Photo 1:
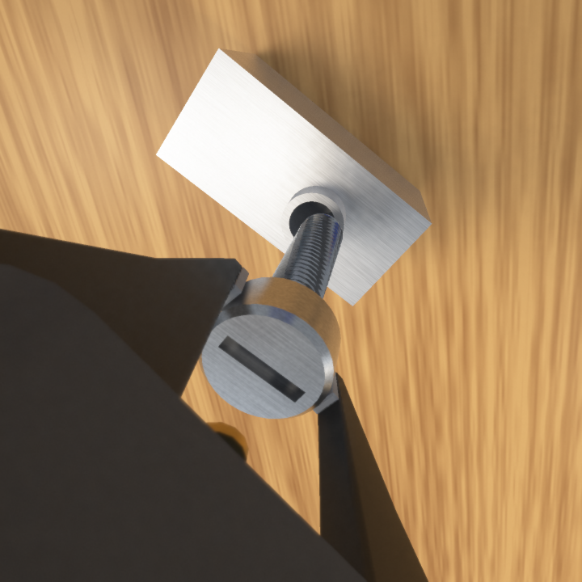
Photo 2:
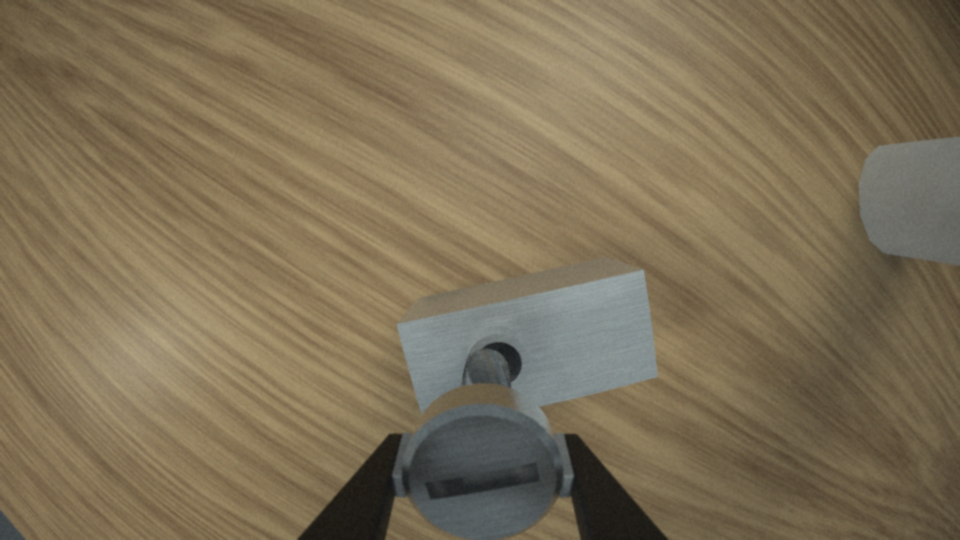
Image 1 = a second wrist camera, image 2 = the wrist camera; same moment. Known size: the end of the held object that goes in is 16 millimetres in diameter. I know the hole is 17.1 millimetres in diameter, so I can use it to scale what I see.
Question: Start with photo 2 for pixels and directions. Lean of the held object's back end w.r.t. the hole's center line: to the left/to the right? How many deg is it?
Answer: 1° left

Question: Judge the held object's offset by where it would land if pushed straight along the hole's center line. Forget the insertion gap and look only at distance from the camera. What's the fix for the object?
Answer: Move it toward the camera.

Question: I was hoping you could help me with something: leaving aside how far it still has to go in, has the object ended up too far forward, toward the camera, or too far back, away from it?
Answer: back

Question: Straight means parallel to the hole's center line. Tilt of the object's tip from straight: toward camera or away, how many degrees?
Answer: Away, 4°
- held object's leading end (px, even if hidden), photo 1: [321, 233]
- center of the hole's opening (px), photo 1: [312, 224]
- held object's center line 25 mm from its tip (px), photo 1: [309, 261]
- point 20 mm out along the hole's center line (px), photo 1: [304, 242]
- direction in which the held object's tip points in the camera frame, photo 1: [0.21, -0.46, 0.86]
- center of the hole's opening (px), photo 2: [498, 364]
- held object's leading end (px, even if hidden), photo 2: [486, 368]
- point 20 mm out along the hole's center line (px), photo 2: [500, 384]
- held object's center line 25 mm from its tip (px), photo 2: [485, 389]
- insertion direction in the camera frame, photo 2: [0.00, -0.14, 0.99]
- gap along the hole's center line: 1.7 mm
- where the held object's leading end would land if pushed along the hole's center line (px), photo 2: [486, 367]
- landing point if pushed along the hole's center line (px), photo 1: [321, 231]

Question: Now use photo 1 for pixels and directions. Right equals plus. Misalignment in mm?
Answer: 4.3 mm

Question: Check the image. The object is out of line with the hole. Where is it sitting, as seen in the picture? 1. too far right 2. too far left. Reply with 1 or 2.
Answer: 1
